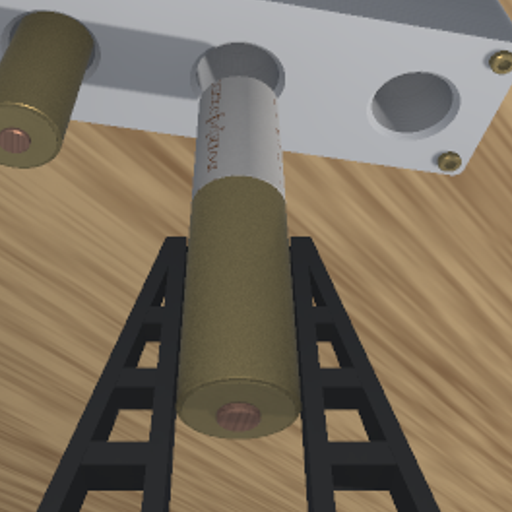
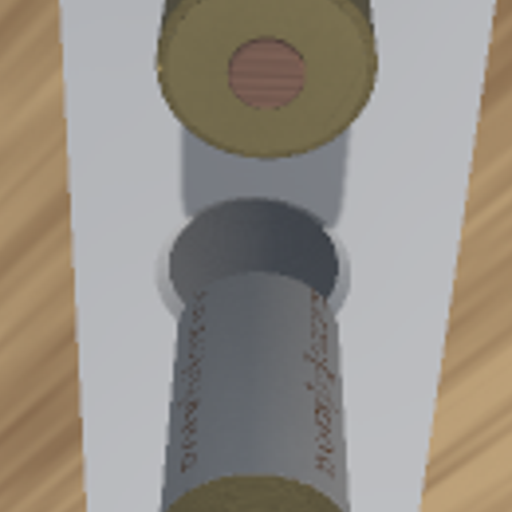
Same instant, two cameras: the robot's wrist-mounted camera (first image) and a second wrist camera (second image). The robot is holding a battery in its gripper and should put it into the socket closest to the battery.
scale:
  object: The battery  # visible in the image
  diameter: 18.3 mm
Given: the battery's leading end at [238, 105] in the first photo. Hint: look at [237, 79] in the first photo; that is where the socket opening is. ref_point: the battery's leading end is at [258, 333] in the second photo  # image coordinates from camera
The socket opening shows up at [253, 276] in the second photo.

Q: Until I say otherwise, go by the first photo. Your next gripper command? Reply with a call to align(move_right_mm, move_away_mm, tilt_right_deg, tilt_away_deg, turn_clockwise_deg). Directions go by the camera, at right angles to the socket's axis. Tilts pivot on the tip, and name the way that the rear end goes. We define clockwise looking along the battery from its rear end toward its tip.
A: align(-0.2, 0.6, 0, 0, 0)
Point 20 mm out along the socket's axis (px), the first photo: [237, 139]
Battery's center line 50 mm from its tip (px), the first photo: [238, 312]
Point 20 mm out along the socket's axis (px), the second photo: [250, 396]
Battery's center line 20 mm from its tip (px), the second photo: [255, 468]
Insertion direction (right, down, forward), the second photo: [0.00, -0.53, 0.84]
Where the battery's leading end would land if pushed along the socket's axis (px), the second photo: [259, 277]
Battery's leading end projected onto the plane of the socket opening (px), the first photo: [238, 77]
